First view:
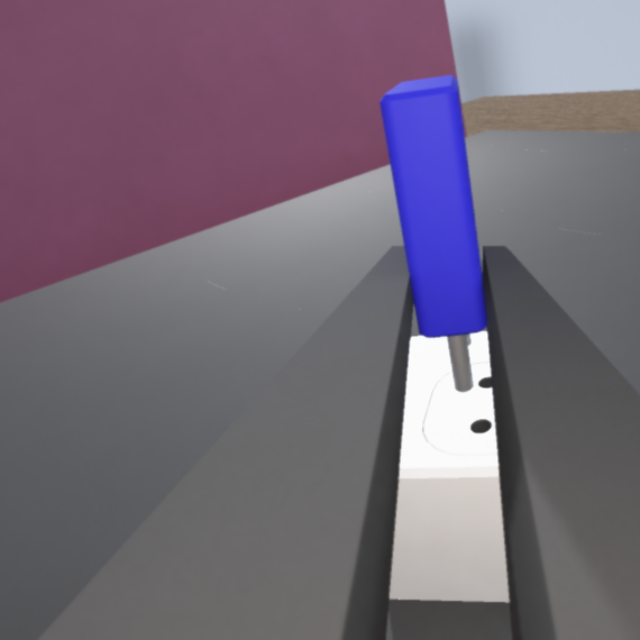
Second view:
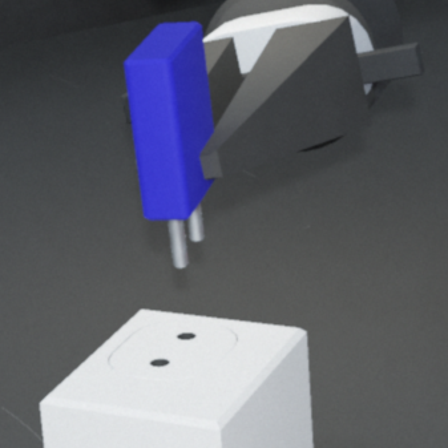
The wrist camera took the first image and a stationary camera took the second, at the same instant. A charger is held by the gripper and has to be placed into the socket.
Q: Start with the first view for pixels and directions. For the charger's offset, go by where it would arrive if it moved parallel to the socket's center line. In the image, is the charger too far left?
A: Yes
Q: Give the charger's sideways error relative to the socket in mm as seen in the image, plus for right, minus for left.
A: -3.4 mm
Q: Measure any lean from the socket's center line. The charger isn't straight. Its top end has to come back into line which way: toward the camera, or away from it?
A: toward
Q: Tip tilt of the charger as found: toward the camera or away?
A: As found, the tip is tilted 2° toward the camera.
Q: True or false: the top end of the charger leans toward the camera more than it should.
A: False
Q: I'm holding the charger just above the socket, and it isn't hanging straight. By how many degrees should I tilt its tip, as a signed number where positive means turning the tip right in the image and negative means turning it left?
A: 2°
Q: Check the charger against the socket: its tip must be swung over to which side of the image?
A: Right
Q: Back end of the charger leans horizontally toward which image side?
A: Right
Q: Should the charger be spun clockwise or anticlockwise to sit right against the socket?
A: clockwise
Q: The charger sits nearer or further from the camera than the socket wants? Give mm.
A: Nearer, 16.3 mm.
